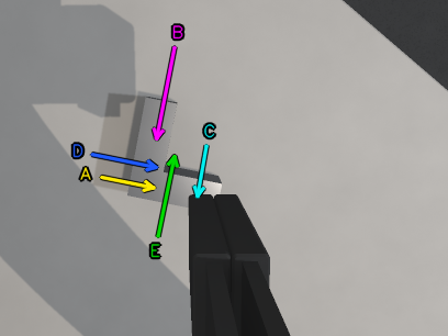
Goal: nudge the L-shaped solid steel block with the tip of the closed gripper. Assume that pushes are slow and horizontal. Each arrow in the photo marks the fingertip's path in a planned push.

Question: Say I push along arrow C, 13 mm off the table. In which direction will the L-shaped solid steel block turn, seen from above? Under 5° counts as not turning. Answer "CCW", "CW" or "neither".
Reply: CW

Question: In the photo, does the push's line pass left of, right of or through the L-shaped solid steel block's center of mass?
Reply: Right of it

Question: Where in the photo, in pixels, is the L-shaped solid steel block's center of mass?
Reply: (166, 163)

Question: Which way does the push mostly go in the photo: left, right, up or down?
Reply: down

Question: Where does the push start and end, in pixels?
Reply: From (206, 145) to (197, 196)
